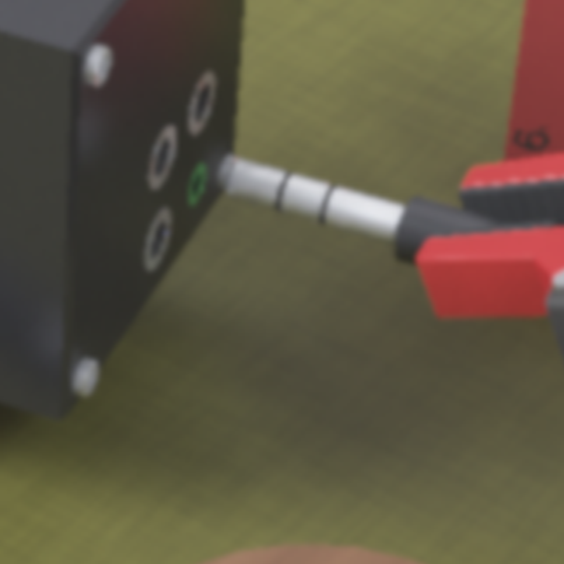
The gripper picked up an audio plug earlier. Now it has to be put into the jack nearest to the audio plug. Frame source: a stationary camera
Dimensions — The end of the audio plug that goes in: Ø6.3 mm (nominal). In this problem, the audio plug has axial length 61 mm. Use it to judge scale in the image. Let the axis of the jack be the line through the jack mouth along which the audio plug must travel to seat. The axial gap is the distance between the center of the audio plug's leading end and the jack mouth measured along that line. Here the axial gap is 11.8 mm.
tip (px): (230, 176)
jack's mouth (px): (162, 157)
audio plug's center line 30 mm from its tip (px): (406, 227)
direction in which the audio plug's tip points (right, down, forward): [-0.92, -0.29, 0.28]
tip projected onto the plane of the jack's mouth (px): (162, 157)
